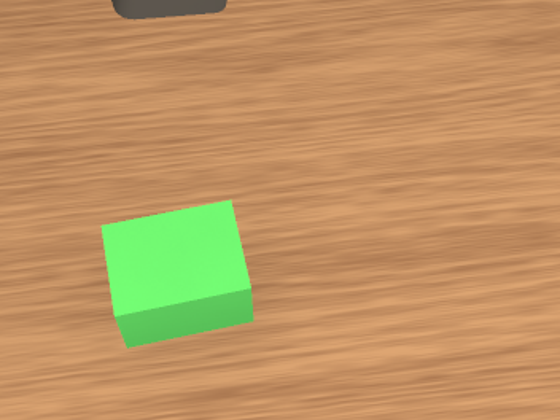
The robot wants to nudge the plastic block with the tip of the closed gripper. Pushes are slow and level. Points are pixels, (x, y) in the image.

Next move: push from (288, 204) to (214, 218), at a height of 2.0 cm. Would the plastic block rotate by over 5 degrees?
Yes

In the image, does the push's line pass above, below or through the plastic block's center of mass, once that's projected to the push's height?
Above it

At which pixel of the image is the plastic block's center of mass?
(178, 274)

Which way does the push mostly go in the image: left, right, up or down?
left
